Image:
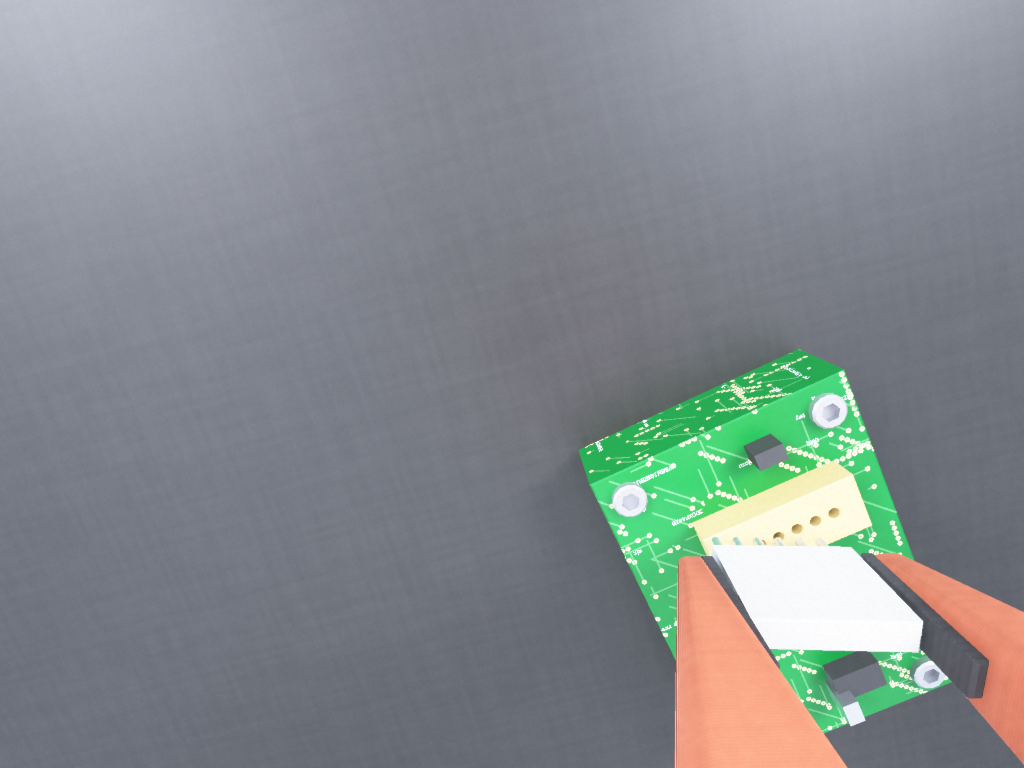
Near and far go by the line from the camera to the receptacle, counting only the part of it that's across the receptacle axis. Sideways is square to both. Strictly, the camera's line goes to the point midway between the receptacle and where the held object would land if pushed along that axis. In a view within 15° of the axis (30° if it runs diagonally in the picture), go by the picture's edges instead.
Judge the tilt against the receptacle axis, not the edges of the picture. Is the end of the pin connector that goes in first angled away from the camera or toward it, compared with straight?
away
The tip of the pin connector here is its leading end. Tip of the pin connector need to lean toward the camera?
Yes
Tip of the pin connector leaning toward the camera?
No
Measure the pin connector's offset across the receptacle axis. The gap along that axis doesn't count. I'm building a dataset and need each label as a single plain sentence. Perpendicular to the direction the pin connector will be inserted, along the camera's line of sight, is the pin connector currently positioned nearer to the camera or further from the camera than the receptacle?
It is positioned nearer to the camera.
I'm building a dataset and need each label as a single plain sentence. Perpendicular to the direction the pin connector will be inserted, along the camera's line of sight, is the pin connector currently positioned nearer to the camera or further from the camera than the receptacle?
It is positioned nearer to the camera.
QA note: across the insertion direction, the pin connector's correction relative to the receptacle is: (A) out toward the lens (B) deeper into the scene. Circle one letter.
B
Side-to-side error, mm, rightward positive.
-4 mm
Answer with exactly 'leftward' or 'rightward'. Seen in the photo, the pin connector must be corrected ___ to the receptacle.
rightward
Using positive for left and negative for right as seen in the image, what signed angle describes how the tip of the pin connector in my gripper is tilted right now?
-2°
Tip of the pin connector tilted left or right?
Right
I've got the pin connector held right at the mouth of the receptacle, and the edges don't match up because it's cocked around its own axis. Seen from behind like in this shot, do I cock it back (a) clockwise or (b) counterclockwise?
b
